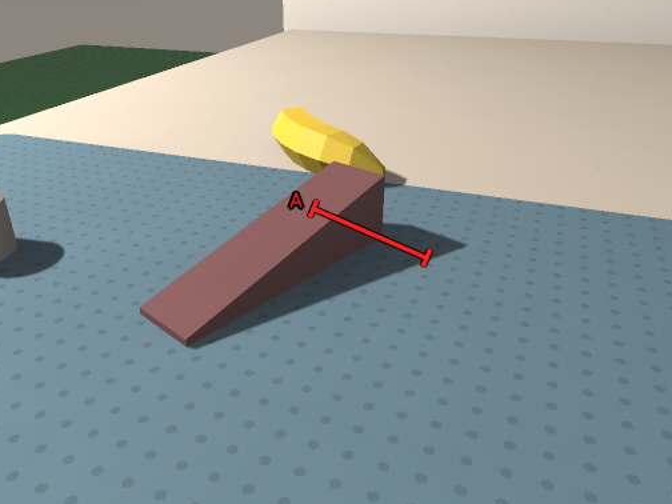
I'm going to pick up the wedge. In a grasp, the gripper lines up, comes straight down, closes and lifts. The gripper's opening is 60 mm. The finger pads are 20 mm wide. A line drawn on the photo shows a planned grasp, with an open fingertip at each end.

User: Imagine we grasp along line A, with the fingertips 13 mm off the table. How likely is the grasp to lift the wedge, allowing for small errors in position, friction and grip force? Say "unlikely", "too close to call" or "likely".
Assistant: unlikely
